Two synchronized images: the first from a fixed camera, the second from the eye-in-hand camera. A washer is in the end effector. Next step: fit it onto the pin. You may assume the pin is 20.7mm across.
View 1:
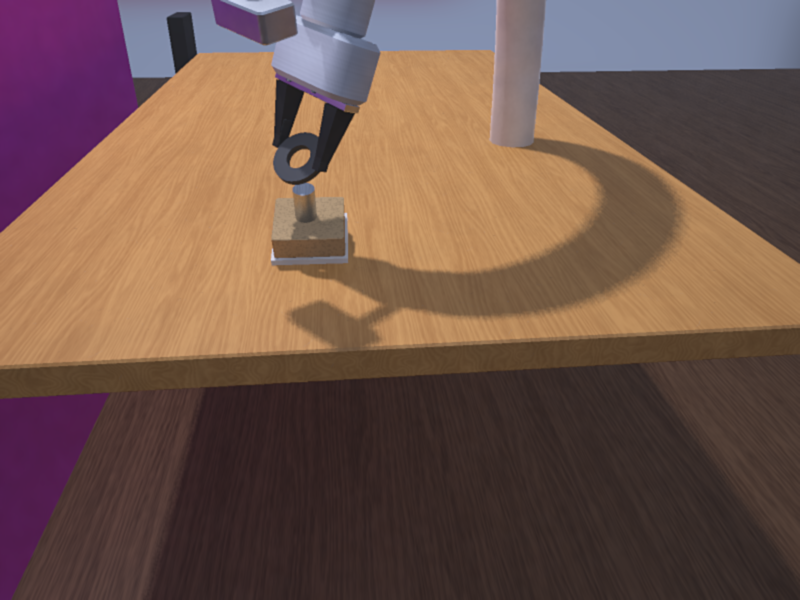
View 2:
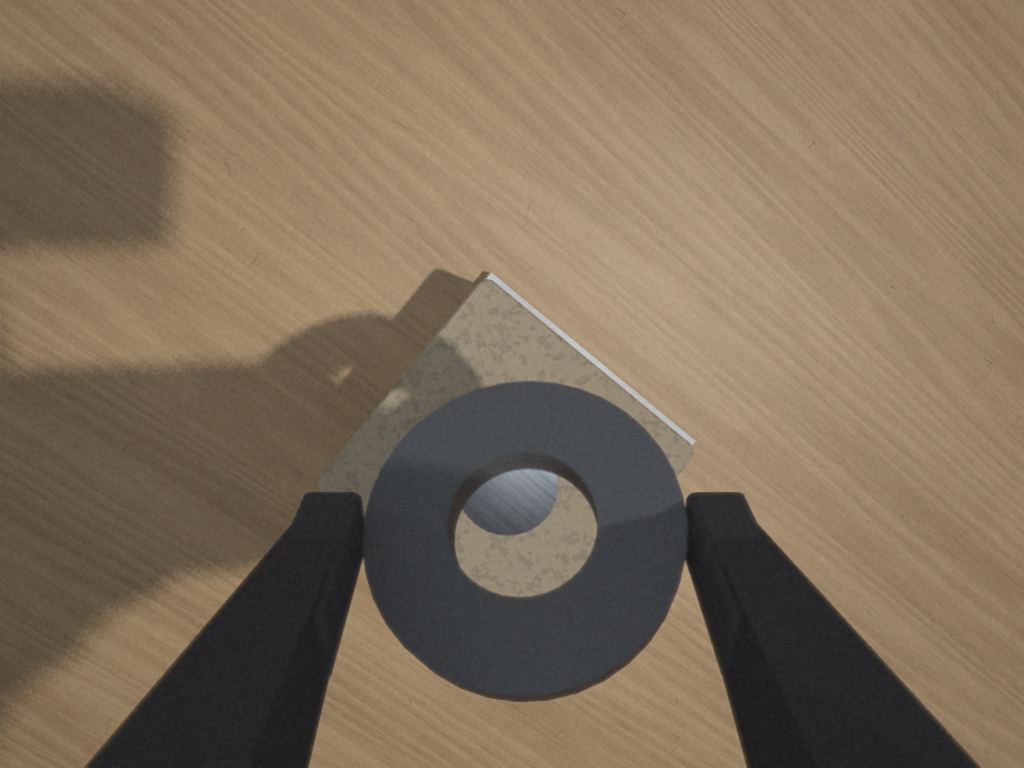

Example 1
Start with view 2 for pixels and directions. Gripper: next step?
Tilt the washer's rear end 3° right and 31° down in the image, pivoting on its leading end. Shift the washer 5 mm left and 4 mm up in the image. Then slide it straight on.
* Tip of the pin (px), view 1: (303, 188)
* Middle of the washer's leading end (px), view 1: (301, 160)
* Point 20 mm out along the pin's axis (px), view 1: (301, 170)
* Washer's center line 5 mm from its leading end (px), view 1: (299, 157)
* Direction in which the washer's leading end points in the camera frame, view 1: [0.31, 0.34, 0.89]
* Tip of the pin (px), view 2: (506, 484)
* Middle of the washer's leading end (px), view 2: (525, 535)
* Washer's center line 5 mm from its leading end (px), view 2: (522, 525)
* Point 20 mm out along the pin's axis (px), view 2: (499, 501)
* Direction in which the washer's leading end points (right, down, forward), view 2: [0.11, 0.51, 0.86]
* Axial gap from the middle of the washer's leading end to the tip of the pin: 26 mm
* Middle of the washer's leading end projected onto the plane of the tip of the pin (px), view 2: (530, 506)
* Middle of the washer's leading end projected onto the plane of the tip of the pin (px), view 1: (304, 184)

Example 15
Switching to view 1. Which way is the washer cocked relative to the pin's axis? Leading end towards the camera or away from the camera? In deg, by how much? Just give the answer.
Away, 22°

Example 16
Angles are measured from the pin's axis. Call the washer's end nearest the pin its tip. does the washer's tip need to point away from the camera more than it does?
no
